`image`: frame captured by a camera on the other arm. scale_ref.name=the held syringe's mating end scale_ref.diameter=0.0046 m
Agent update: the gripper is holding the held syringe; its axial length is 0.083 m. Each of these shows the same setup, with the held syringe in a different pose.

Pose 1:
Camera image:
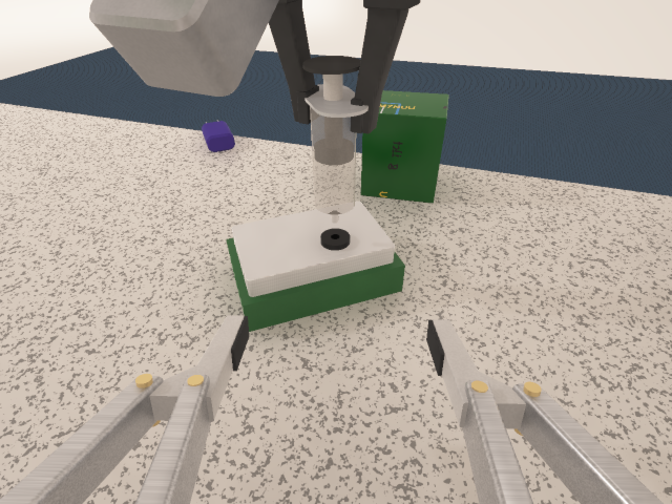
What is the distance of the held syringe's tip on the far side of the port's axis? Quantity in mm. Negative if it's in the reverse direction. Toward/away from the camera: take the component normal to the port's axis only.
0.0

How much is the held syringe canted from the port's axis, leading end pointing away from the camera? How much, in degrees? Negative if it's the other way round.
0
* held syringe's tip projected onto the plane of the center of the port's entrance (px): [335, 236]

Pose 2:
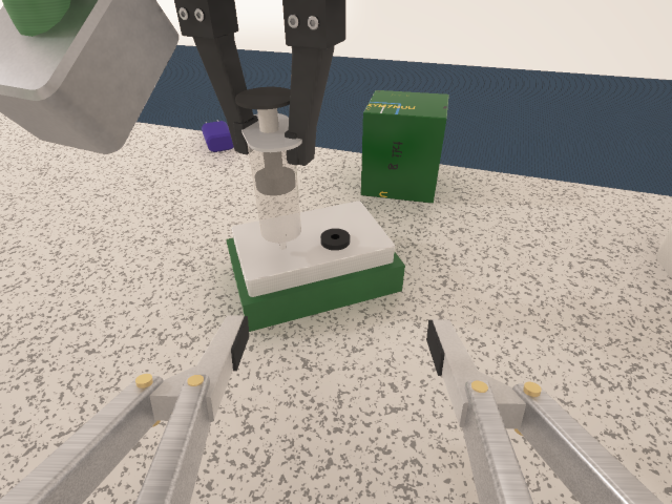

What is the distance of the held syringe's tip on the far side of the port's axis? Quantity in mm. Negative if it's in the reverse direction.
-7.7

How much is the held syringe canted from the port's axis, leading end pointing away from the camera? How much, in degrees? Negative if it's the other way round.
0
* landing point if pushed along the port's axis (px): [283, 247]

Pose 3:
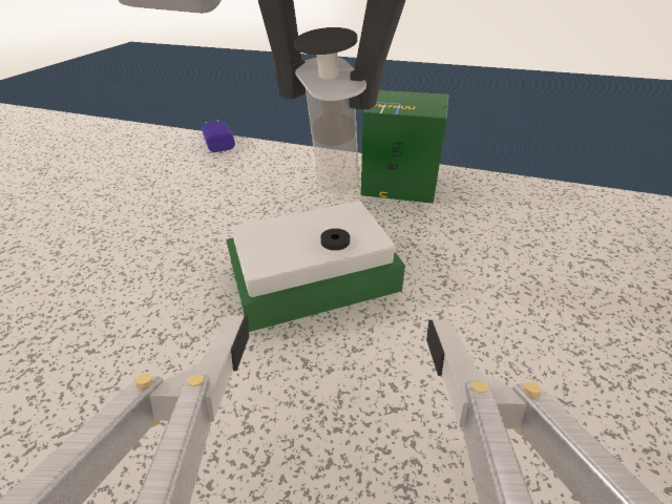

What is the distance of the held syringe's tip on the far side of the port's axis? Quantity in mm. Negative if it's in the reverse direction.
+5.8

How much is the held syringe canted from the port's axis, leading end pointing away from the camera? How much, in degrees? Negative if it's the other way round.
+8
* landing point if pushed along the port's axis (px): [340, 230]

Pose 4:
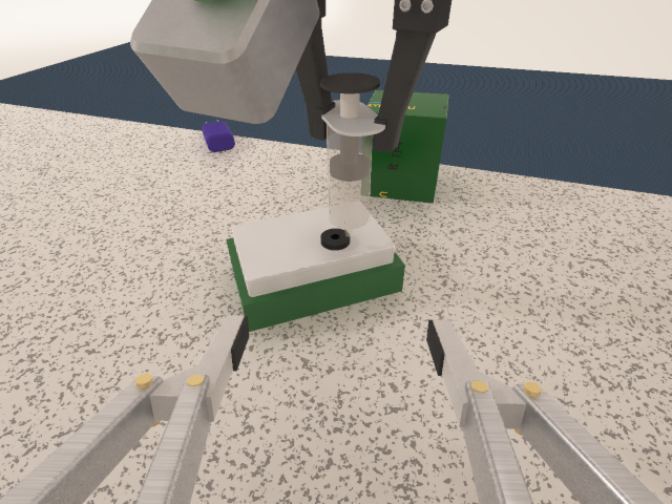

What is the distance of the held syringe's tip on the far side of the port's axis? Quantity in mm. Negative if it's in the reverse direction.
-4.2

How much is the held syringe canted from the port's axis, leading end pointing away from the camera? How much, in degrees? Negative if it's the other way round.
0
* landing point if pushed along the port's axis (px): [348, 241]
